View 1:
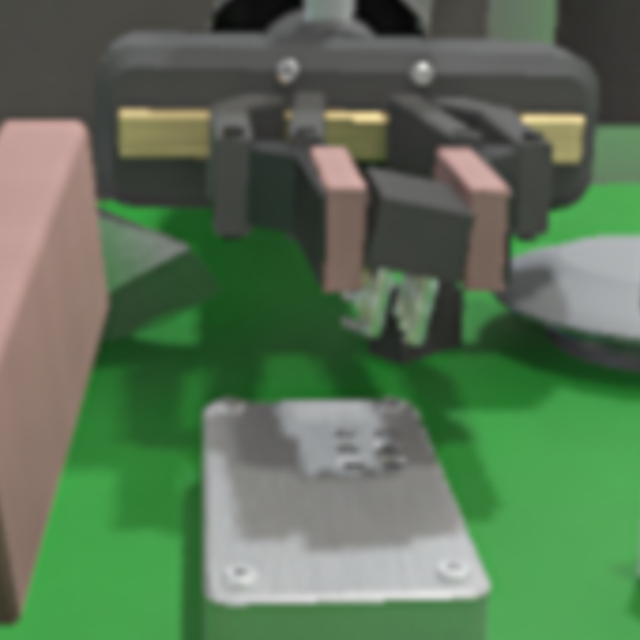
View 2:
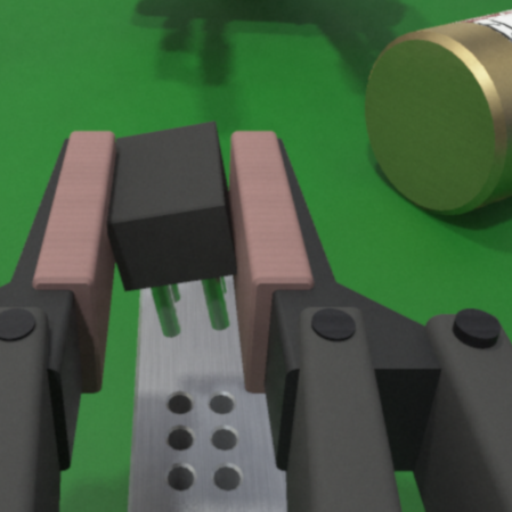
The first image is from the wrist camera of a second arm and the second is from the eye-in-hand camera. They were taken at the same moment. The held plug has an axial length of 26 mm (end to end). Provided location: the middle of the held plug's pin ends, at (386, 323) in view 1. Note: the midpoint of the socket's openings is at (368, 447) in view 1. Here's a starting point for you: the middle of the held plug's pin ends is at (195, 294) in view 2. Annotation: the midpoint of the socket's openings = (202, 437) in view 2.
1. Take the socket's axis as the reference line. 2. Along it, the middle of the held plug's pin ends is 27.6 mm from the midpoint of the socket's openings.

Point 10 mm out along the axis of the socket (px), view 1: (370, 398)
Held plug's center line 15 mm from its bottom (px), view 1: (405, 246)
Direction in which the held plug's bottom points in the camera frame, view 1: [-0.23, 0.96, 0.19]
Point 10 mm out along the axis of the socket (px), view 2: (203, 400)
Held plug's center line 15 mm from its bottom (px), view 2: (178, 224)
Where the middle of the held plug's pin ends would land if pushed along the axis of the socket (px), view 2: (192, 403)
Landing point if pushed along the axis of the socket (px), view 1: (381, 462)
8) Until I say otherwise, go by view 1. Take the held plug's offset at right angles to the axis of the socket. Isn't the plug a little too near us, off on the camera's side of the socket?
Yes
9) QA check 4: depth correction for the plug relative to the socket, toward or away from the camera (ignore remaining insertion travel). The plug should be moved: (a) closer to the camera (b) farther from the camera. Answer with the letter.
b
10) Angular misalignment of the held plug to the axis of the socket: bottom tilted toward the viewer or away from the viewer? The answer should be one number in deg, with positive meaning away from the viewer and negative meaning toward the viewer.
-1
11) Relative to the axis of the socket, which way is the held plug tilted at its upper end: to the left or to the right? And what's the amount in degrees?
Right, 11 deg
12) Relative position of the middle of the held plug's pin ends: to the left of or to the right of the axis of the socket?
Right
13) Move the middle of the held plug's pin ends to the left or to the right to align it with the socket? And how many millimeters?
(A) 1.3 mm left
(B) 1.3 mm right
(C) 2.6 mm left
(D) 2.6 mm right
C
